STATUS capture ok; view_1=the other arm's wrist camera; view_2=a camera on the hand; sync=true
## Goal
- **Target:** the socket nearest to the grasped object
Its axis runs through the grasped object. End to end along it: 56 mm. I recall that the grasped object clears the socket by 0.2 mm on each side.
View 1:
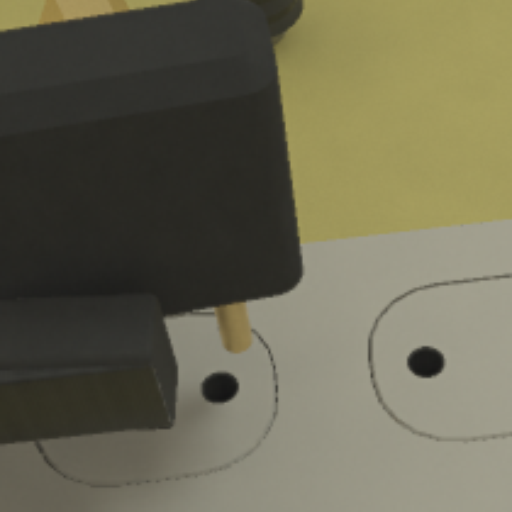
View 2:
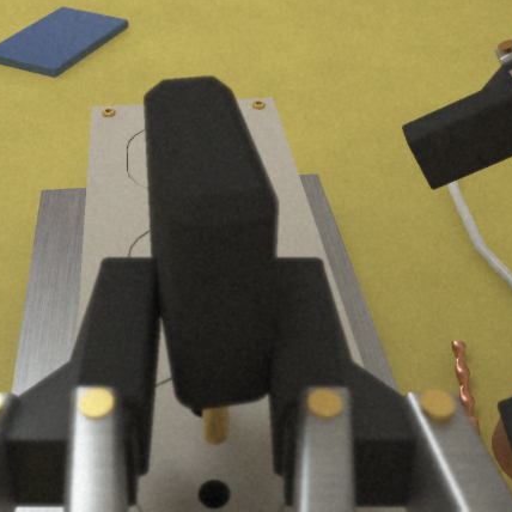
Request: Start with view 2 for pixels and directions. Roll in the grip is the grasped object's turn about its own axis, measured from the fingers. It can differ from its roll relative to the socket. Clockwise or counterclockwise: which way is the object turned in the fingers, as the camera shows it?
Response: counterclockwise

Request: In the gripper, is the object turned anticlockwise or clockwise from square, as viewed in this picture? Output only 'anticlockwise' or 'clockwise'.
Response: anticlockwise

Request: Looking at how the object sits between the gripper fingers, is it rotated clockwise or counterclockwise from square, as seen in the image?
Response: Counterclockwise

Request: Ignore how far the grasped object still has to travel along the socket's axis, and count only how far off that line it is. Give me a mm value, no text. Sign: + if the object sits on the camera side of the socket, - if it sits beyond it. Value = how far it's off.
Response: -3.9

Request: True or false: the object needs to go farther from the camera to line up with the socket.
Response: False

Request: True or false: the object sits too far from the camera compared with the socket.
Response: True

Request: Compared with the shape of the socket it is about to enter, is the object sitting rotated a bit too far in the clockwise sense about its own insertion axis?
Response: No
